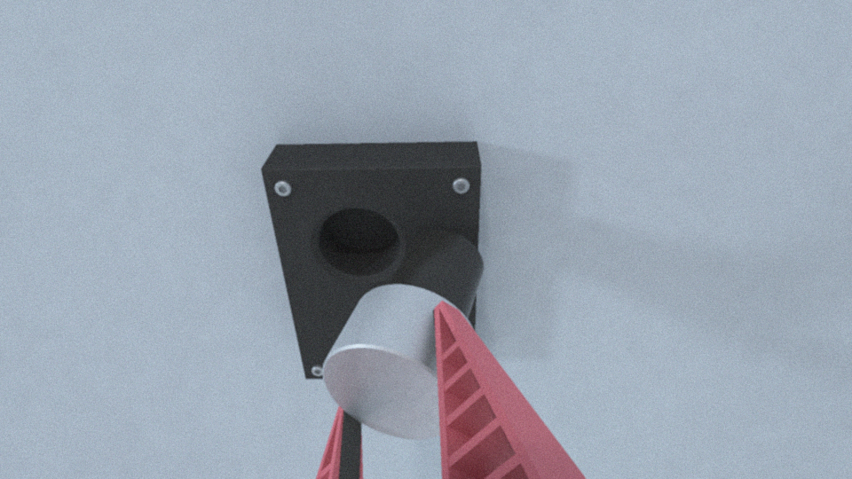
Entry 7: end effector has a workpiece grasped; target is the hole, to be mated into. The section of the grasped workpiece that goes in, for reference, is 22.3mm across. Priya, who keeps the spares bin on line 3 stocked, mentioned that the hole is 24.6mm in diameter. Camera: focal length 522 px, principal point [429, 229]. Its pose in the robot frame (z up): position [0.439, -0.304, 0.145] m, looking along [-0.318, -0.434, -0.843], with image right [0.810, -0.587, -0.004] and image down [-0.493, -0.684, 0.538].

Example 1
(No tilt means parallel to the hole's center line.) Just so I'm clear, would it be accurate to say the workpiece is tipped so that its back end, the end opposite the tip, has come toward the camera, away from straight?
No
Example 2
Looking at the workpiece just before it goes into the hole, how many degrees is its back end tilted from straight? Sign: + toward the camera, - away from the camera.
-6.1°
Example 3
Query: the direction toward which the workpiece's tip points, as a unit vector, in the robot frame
[0.28, -0.11, -0.95]
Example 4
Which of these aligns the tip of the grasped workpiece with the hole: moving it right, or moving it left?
Left
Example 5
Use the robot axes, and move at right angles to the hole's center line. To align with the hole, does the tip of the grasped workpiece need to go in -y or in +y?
+y
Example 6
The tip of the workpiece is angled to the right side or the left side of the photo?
It is angled to the right side.
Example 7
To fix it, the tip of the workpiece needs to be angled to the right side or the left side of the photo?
It needs to be angled to the left side.
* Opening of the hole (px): [358, 246]
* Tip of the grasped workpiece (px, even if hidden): [447, 257]
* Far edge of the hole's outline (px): [357, 279]
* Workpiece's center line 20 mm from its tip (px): [427, 304]
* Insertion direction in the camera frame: [0.00, -0.54, 0.84]
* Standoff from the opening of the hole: 4.3 mm
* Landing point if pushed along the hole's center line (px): [447, 248]
